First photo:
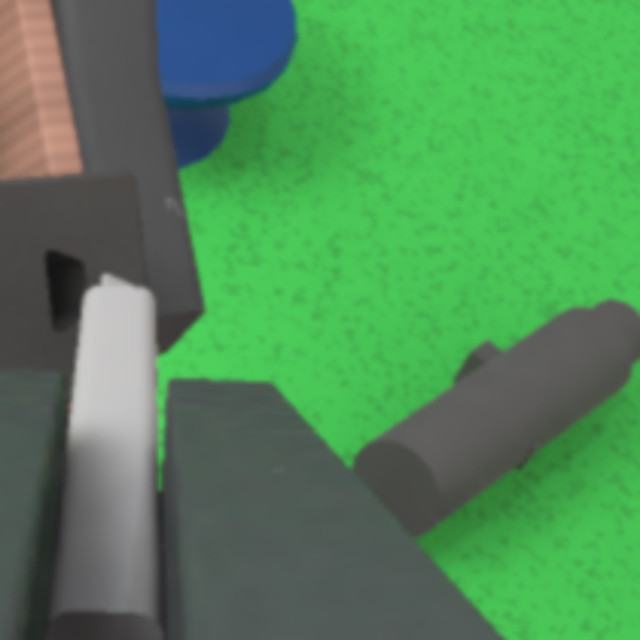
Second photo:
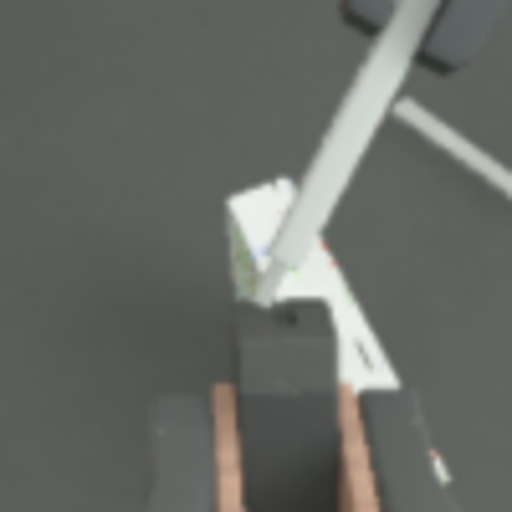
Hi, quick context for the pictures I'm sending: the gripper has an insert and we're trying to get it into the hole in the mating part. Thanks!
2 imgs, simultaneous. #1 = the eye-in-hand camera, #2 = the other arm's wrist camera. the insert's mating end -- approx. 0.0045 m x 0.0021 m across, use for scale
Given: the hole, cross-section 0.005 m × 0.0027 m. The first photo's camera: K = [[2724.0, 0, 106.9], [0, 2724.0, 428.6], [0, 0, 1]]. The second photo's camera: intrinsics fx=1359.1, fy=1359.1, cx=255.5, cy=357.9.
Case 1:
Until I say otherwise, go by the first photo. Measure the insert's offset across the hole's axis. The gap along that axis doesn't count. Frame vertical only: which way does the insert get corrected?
Toward the top
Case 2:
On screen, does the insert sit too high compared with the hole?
No
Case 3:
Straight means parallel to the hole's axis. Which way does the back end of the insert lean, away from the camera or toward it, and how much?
Toward the camera, 31 degrees.
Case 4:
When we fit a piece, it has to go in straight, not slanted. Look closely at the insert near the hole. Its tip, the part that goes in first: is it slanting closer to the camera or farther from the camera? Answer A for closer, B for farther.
B
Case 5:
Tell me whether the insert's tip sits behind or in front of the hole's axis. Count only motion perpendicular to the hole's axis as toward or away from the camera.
Behind
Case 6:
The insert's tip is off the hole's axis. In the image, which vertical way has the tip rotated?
Up
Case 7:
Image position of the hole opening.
(67, 289)
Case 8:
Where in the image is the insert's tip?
(119, 309)
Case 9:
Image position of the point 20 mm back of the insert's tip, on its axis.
(114, 420)
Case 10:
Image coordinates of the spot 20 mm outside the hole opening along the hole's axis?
(239, 268)
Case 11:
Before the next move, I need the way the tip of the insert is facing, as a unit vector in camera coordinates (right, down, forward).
[0.02, -0.34, 0.94]
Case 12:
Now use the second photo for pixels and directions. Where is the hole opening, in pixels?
(283, 317)
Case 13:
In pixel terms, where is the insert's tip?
(259, 303)
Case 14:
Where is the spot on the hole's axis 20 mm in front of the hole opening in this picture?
(281, 141)
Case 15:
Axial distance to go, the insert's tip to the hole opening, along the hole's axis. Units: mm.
1.2 mm
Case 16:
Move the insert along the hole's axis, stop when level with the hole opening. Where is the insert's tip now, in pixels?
(259, 314)
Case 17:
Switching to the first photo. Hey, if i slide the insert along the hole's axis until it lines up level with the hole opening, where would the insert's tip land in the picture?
(109, 310)
